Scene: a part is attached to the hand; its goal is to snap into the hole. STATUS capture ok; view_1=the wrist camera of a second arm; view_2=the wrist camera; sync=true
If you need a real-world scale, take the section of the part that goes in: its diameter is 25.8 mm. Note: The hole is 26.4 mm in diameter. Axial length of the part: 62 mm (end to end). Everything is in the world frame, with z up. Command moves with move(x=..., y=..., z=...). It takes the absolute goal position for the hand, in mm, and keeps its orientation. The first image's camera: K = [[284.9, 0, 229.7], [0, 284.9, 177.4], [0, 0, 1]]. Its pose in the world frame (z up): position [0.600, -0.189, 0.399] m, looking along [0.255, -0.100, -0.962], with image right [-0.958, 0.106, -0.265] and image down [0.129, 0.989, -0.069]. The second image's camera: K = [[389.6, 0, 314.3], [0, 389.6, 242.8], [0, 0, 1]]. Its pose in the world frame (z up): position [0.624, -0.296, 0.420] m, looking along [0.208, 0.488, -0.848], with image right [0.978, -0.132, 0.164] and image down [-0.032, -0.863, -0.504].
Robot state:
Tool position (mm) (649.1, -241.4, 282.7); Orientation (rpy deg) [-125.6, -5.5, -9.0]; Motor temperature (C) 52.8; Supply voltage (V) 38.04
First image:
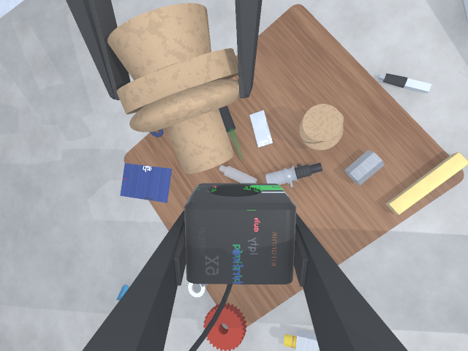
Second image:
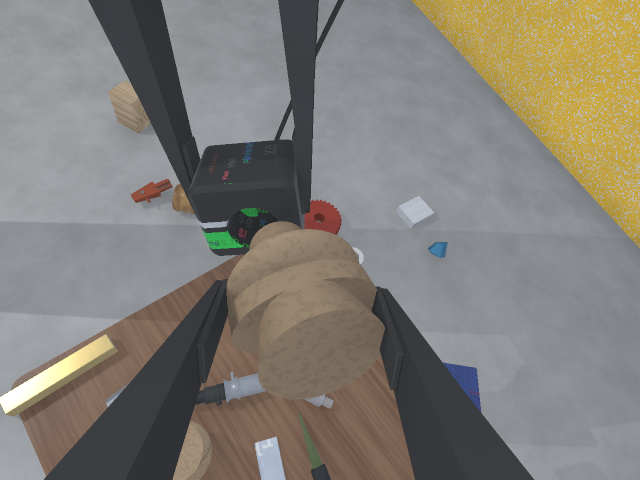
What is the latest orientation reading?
[-125.6, -5.5, -9.0]

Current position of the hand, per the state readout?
(649.1, -241.4, 282.7)
